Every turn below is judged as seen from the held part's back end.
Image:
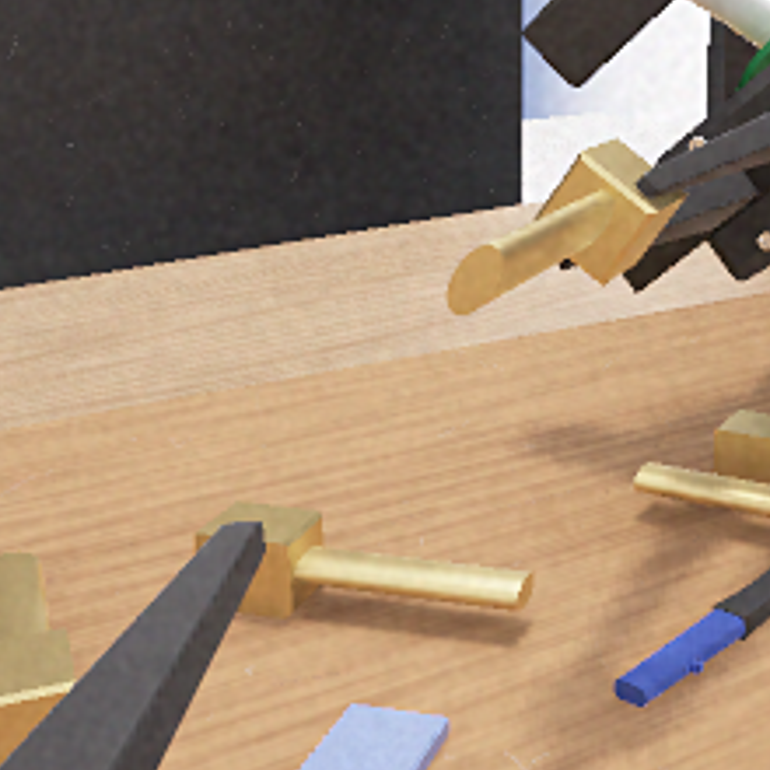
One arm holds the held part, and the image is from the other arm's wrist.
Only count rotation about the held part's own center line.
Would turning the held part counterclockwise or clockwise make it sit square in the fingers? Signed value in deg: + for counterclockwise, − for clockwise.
14
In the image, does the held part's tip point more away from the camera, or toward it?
Toward
